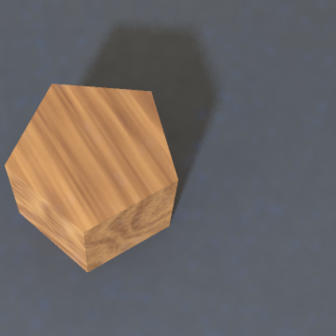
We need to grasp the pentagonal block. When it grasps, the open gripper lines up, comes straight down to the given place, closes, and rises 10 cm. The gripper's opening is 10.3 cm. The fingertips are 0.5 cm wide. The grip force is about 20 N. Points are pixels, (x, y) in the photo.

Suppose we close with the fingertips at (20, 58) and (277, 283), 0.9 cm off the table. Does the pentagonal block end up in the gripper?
No
